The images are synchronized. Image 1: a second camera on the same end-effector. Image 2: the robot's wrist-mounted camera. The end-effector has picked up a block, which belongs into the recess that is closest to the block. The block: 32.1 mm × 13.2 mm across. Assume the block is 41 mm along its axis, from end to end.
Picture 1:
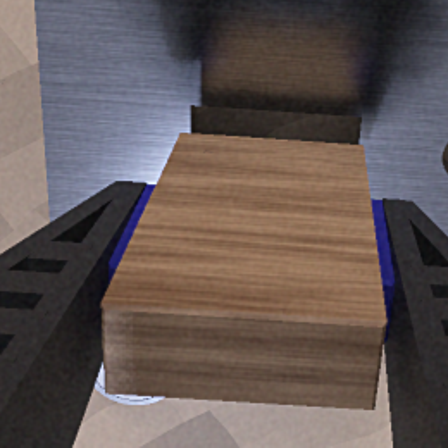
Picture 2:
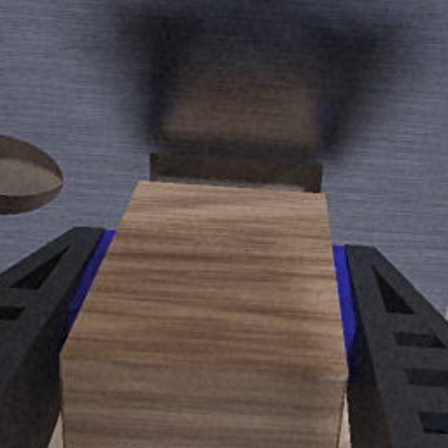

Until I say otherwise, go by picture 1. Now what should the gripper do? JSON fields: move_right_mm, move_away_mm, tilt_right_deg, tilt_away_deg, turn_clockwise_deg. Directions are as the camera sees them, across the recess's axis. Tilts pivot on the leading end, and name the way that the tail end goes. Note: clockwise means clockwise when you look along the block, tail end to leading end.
{"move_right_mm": 0.0, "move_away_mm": 0.0, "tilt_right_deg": 0, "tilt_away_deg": 0, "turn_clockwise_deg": 0}
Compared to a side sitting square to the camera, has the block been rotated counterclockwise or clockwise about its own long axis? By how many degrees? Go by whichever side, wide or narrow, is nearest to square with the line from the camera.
4.5° counterclockwise
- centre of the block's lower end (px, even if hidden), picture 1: (270, 170)
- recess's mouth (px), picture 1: (274, 143)
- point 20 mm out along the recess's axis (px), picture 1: (265, 203)
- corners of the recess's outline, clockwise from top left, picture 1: (190, 105), (362, 117), (355, 180), (189, 169)
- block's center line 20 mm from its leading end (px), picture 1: (259, 242)
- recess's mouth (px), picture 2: (234, 191)
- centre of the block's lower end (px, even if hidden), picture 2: (230, 219)
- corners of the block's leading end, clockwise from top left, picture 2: (142, 182), (322, 194), (315, 255), (141, 243)
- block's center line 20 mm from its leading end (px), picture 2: (219, 292)
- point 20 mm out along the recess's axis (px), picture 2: (225, 253)
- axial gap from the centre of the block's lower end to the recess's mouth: 9.9 mm
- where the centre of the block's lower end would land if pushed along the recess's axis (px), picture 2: (234, 191)
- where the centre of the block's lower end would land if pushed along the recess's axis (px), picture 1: (274, 143)
